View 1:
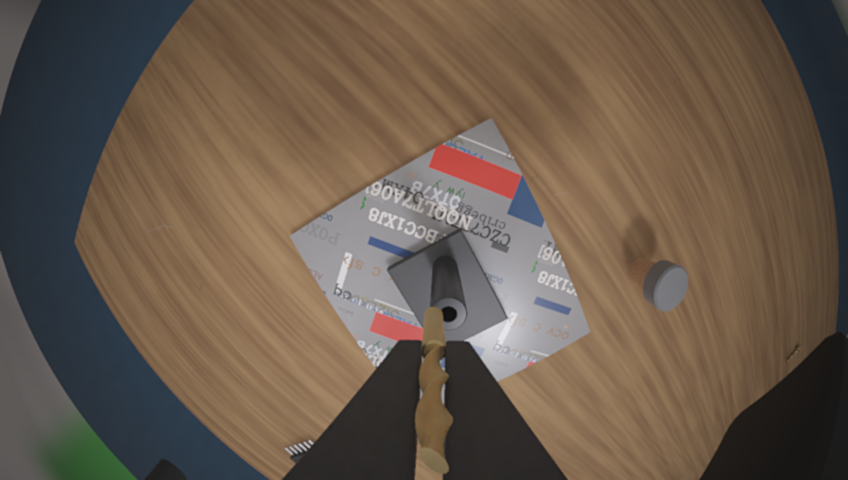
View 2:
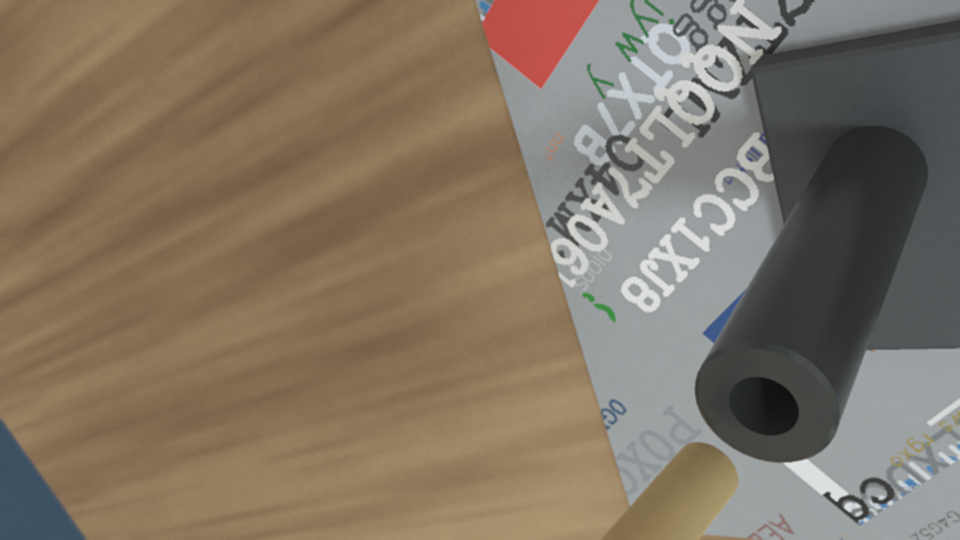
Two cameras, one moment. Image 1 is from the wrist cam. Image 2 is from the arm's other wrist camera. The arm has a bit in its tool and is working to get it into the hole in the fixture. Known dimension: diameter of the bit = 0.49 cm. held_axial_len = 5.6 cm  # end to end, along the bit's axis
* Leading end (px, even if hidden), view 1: x=433, y=314
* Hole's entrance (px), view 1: x=448, y=314
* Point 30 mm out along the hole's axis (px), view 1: x=452, y=377
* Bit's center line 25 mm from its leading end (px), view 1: x=433, y=352
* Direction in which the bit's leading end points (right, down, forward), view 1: [0.04, -0.03, 1.00]
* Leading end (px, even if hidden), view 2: x=710, y=467
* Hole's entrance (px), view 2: x=763, y=406
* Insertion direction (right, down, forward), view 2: [0.47, -0.45, 0.76]
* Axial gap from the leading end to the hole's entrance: 4.0 mm
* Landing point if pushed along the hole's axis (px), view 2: x=725, y=436
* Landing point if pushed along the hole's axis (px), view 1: x=433, y=308
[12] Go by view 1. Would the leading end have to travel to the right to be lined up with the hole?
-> Yes
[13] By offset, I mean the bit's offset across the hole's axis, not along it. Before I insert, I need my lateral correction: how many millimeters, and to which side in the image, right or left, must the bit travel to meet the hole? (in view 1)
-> 4.2 mm, right
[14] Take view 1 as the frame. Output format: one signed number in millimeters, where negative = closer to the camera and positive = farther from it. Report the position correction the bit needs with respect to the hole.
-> 1.9
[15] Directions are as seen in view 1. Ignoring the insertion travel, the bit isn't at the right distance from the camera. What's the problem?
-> It's too close to the camera.
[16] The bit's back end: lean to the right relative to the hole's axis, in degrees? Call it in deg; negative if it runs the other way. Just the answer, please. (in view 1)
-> +1
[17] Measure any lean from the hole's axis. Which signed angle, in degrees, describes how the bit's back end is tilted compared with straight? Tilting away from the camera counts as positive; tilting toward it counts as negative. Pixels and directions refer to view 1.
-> -8°
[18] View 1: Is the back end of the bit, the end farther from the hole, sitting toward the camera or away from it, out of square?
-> Toward the camera
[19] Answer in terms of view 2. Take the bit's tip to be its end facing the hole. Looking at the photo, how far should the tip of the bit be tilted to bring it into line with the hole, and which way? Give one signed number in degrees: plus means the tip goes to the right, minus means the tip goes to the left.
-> -8°
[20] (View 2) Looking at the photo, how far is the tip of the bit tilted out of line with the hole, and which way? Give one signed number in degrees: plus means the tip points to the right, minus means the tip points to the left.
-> 8°
